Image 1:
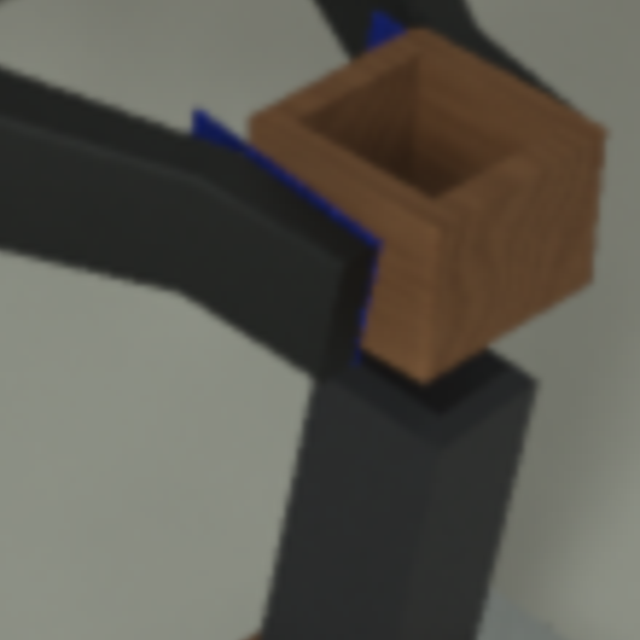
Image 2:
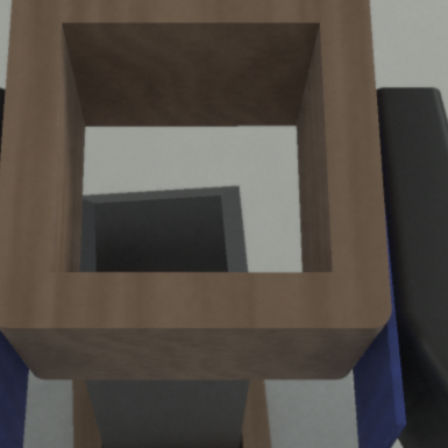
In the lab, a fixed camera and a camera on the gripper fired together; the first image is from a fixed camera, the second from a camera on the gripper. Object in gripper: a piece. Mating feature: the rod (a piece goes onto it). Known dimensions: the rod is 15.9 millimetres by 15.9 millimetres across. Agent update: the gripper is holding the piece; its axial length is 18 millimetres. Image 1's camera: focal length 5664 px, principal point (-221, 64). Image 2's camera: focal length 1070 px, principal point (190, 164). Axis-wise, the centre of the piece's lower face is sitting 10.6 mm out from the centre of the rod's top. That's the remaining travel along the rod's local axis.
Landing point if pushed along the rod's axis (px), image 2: (190, 277)
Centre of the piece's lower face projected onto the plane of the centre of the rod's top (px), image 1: (397, 358)
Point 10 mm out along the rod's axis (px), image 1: (447, 282)
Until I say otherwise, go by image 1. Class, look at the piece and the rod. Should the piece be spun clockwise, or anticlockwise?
anticlockwise
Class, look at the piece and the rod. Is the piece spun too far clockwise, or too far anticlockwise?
clockwise
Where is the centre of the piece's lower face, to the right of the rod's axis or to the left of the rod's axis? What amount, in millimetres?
3 mm left
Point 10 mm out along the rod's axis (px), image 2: (158, 207)
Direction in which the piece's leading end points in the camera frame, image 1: [-0.01, 0.84, 0.55]
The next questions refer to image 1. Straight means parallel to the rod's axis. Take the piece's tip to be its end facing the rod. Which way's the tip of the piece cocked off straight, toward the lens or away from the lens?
Toward
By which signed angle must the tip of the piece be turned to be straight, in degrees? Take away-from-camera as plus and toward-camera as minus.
+4°
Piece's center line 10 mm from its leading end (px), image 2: (190, 183)
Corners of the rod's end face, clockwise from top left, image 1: (346, 354), (421, 302), (514, 364), (440, 416)
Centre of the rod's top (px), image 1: (430, 359)
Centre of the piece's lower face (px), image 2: (190, 226)
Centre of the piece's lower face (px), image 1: (414, 278)
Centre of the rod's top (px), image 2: (161, 257)
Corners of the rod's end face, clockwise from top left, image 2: (94, 203), (220, 195), (232, 314), (97, 323)
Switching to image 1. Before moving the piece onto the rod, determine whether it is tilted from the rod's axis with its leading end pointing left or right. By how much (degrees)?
6° right
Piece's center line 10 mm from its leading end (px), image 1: (421, 193)
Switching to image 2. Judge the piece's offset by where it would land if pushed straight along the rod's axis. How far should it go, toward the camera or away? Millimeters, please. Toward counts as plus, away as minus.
-2 mm
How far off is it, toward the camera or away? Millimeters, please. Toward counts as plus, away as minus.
+2 mm
